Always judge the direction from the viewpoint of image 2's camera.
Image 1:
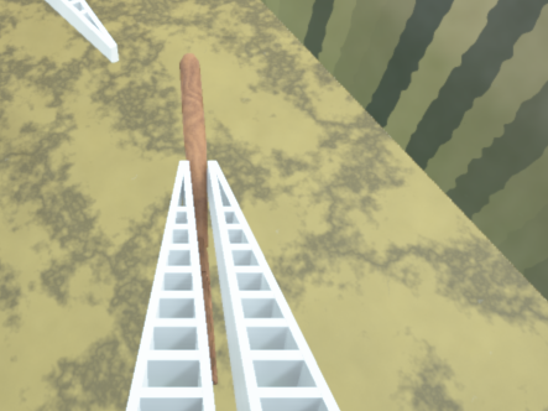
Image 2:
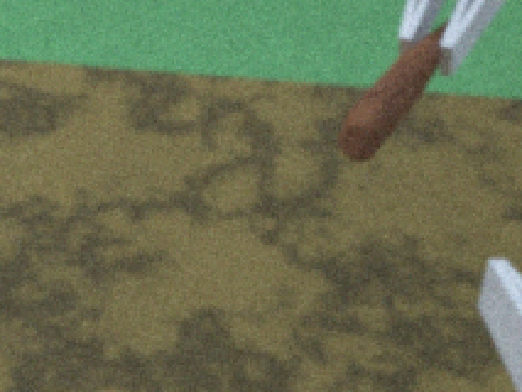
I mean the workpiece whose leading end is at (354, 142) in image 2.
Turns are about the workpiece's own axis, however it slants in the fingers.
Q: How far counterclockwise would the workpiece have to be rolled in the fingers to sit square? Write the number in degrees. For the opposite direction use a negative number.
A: 10
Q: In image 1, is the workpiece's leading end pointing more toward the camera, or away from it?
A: Away
